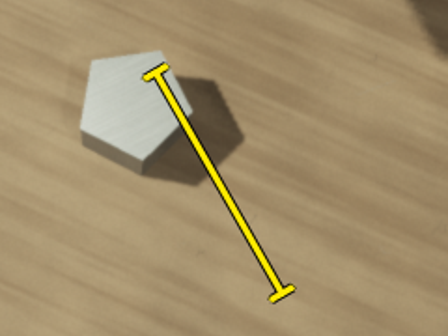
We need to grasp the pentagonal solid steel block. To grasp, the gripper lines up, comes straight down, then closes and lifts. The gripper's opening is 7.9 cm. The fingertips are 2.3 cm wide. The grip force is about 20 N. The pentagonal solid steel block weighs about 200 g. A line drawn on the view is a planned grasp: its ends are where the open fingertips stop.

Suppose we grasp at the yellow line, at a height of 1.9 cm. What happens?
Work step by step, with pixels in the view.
Open fingertips: (155, 72) and (281, 293)
Way in: a finger hits the pentagonal solid steel block at (123, 80).
Answer: A finger hits the pentagonal solid steel block on the way in.
